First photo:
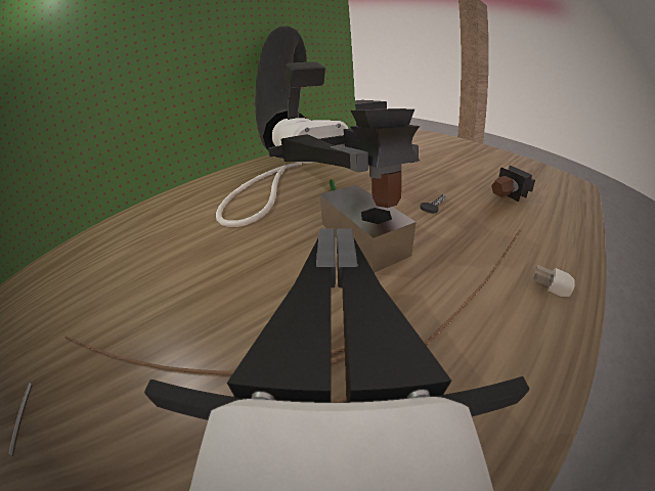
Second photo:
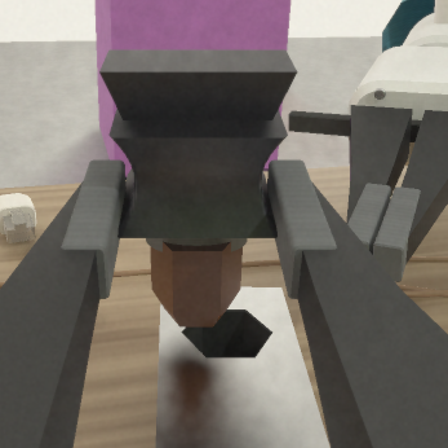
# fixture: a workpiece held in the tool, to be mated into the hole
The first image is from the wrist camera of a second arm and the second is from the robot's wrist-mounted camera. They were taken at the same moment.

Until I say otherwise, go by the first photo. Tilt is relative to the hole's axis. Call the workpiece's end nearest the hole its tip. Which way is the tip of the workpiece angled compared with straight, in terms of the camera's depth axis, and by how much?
Toward the camera, 5°
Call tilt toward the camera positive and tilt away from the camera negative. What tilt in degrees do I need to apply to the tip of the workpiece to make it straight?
-5°
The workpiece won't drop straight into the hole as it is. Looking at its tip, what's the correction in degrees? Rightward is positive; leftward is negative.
-2°
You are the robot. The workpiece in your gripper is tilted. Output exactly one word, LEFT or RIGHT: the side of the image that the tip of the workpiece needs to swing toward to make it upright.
LEFT
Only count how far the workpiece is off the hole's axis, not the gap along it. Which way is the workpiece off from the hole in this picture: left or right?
right
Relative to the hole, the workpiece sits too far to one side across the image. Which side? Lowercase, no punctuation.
right
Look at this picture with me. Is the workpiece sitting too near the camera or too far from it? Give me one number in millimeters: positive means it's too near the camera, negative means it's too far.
-5.1 mm
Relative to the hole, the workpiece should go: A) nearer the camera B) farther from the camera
A
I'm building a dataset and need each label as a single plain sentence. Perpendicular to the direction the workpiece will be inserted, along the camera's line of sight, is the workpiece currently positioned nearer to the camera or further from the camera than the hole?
It is positioned further from the camera.
